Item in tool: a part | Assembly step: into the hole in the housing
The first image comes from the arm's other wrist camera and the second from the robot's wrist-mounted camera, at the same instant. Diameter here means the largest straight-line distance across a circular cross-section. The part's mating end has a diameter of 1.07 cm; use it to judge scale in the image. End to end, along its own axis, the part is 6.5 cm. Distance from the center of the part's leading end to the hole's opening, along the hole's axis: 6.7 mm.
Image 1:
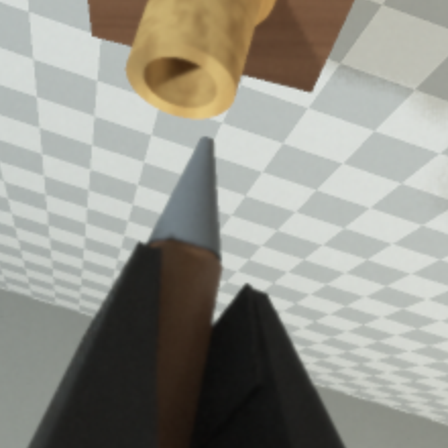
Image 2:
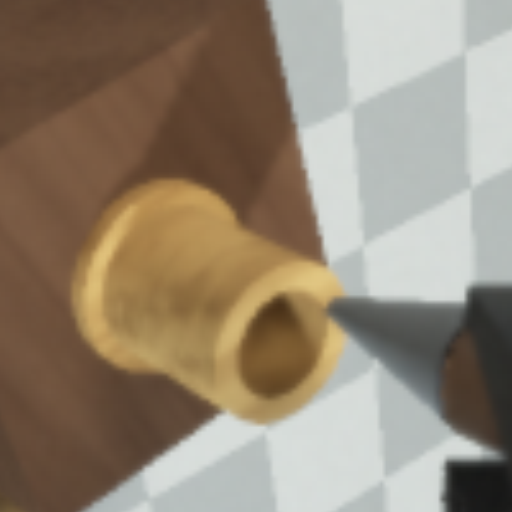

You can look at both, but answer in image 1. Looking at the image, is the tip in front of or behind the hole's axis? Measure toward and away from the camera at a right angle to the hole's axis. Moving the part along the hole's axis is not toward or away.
Behind
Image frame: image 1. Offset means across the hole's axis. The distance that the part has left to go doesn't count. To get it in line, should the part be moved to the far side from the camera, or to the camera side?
To the camera side, 1 mm.
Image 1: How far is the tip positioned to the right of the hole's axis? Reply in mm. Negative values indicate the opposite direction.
+6
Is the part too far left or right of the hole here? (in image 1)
right
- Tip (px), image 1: (207, 140)
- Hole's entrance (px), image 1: (180, 83)
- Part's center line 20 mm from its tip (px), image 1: (180, 269)
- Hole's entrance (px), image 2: (283, 344)
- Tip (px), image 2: (335, 307)
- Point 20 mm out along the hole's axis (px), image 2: (435, 427)
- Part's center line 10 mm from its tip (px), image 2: (414, 340)
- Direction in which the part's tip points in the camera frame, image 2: [-0.55, -0.33, 0.77]
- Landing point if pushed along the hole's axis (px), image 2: (286, 283)
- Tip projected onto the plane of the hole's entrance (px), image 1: (218, 102)
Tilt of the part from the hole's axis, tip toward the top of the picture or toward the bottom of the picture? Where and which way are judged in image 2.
Down
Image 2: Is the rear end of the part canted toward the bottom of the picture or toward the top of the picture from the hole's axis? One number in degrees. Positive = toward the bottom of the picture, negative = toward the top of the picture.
-3
